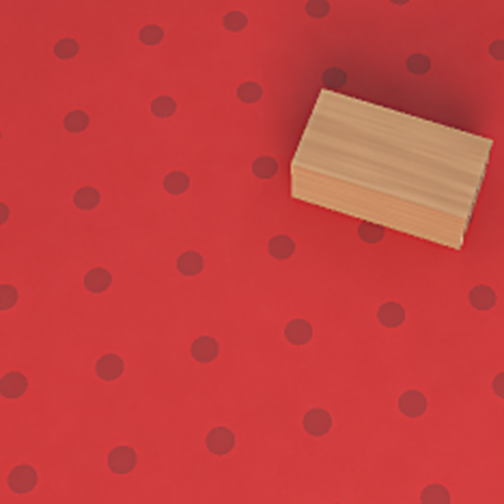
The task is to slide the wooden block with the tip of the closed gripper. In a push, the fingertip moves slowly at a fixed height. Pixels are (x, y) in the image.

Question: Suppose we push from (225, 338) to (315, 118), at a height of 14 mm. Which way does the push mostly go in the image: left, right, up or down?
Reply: up

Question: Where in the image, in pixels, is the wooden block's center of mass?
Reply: (390, 169)

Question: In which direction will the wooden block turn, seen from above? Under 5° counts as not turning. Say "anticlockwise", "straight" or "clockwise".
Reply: clockwise
